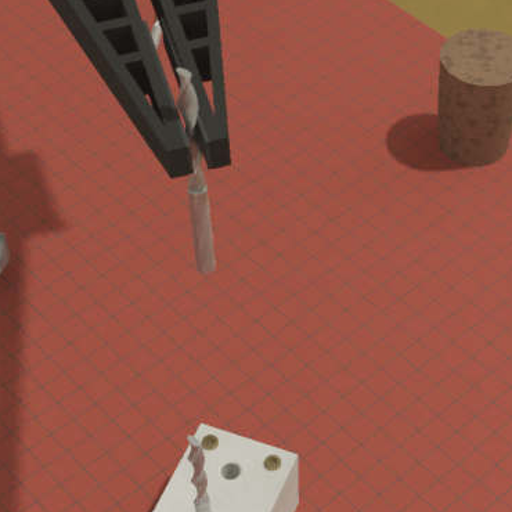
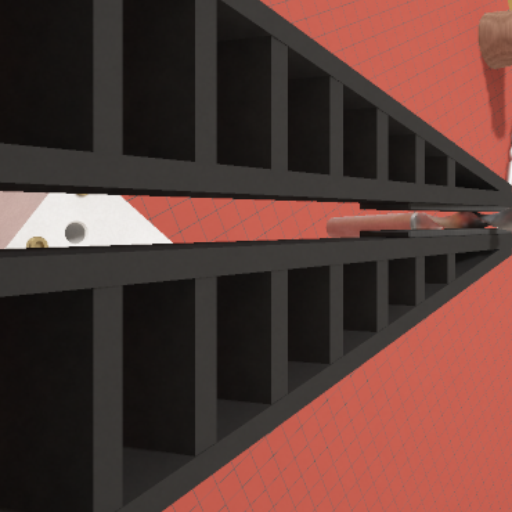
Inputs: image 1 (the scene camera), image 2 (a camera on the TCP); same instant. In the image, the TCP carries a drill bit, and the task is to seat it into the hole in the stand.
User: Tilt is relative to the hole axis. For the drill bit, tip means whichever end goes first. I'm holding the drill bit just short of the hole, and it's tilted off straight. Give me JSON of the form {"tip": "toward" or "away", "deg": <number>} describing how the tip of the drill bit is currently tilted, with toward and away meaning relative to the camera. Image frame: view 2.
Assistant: {"tip": "away", "deg": 6.6}

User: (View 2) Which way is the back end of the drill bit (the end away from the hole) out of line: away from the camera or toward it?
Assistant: Toward it

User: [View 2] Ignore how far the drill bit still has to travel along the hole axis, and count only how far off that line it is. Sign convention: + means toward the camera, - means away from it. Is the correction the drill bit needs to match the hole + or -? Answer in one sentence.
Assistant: The correction is -.

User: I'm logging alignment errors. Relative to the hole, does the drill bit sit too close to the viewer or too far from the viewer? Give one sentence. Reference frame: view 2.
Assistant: It sits too close to the viewer.

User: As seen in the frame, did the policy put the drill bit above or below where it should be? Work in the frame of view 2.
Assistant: Below
